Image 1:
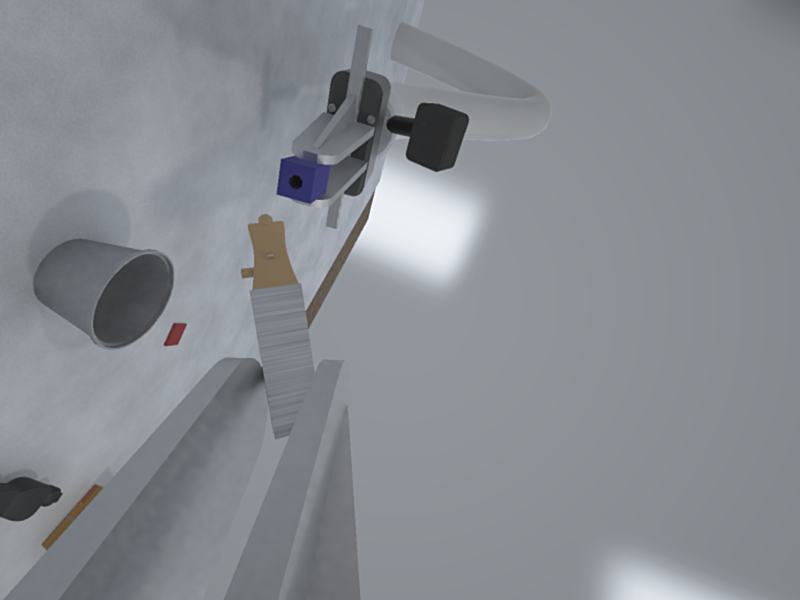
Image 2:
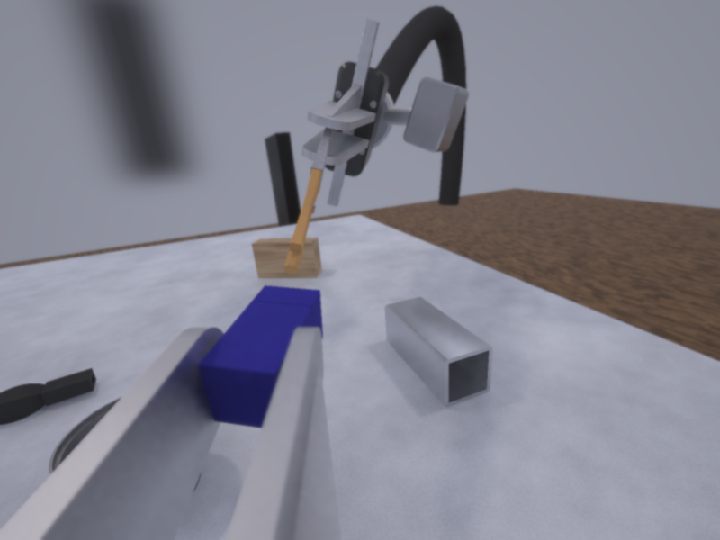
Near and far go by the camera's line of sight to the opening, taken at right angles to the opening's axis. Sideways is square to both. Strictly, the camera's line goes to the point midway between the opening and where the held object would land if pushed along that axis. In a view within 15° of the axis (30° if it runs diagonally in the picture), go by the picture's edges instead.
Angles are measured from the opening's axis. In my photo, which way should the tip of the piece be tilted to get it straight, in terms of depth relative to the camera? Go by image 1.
Toward the camera

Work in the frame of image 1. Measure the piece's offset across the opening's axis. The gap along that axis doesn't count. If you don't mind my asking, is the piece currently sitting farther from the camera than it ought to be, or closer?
farther

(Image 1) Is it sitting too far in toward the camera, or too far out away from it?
Too far out away from it

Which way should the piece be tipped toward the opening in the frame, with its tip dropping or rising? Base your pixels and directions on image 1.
dropping

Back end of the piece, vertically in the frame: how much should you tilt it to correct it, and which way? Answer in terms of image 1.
19°, up

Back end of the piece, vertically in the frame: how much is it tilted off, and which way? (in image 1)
19°, down

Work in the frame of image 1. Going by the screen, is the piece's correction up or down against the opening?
The correction is up on the screen.

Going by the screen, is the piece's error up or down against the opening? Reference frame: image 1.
The error is down on the screen.

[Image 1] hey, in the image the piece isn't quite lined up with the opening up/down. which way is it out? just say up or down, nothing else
down
